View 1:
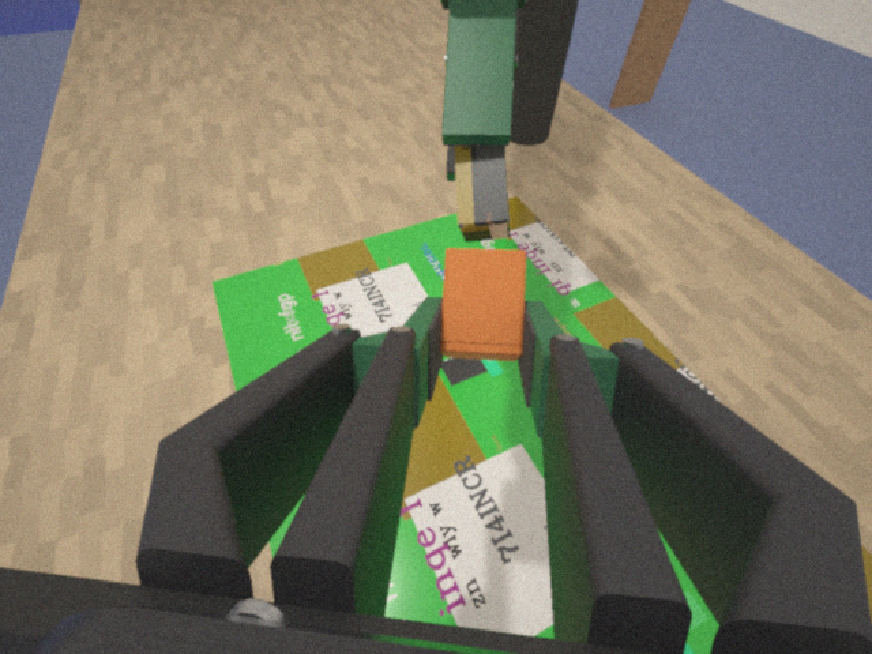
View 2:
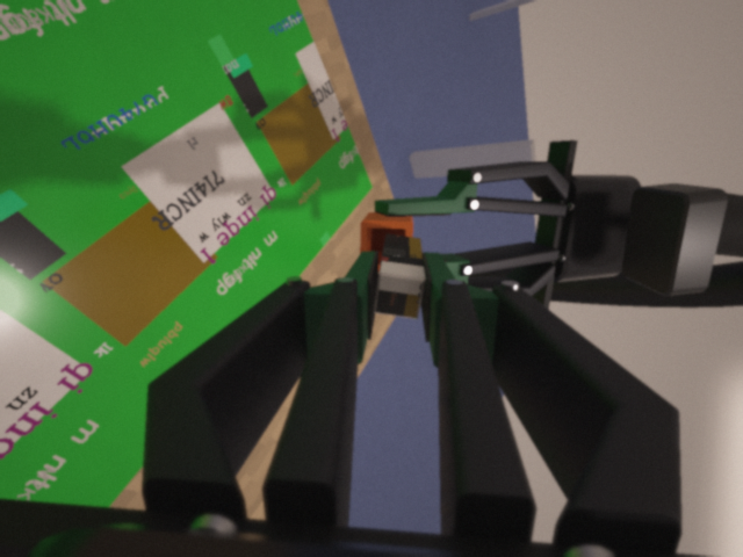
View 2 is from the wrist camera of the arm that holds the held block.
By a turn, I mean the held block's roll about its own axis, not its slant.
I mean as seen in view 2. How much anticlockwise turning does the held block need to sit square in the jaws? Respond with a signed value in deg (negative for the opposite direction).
7
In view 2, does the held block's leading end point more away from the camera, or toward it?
Away
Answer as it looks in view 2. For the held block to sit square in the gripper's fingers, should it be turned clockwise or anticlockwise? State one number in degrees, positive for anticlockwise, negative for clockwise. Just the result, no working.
7
